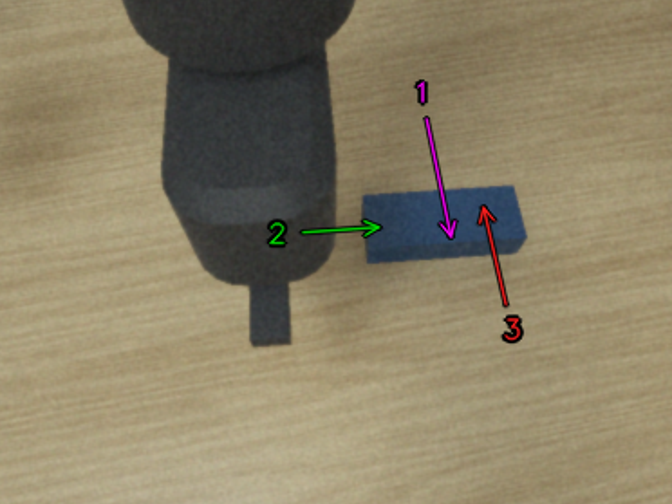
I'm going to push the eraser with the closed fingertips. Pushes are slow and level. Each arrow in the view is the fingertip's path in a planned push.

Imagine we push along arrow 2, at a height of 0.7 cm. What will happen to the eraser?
It slides along with almost no turn.
